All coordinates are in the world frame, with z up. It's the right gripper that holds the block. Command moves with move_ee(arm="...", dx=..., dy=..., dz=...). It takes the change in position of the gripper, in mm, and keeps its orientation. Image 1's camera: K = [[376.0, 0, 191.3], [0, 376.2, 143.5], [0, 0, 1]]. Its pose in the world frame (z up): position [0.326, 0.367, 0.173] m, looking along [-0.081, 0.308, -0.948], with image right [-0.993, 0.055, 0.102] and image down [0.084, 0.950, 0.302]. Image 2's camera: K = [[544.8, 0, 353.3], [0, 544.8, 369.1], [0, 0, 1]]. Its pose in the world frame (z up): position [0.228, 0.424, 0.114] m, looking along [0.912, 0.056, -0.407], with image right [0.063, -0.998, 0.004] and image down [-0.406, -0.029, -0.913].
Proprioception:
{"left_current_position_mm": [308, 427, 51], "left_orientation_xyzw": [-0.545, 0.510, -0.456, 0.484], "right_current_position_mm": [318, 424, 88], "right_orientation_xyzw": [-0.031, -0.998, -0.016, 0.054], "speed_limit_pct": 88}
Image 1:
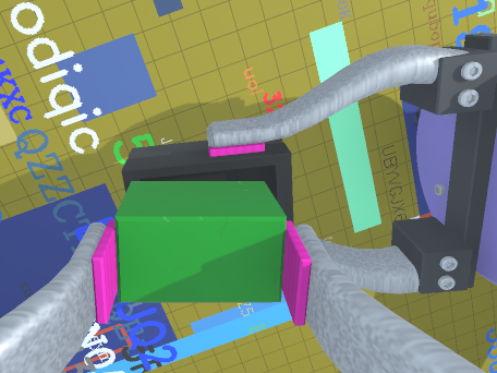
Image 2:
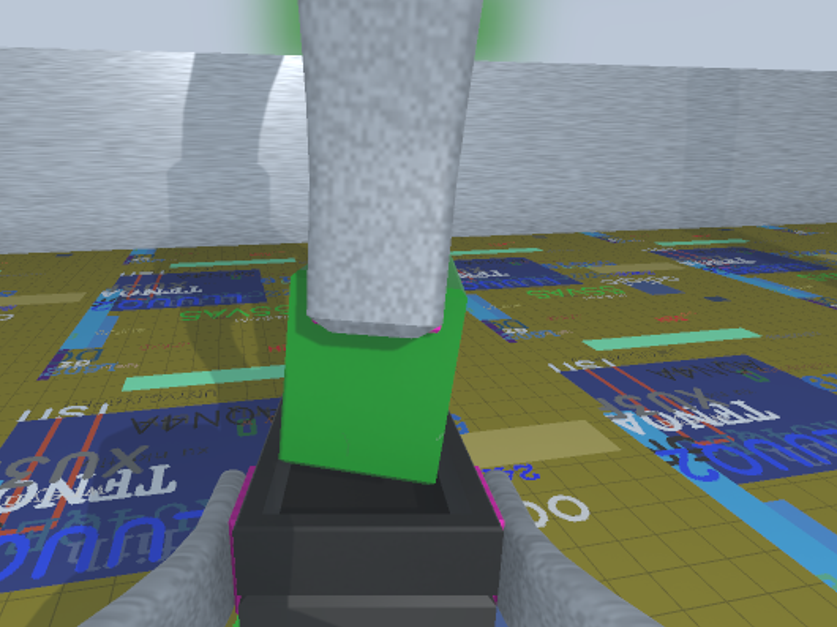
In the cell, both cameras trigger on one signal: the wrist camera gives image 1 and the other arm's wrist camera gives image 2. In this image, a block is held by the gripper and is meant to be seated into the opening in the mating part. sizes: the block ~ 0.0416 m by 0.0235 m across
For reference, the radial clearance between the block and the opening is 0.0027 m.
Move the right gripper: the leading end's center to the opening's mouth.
move_ee(arm="right", dx=-5, dy=1, dz=-2)
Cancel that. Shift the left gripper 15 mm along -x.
move_ee(arm="left", dx=-15, dy=0, dz=0)
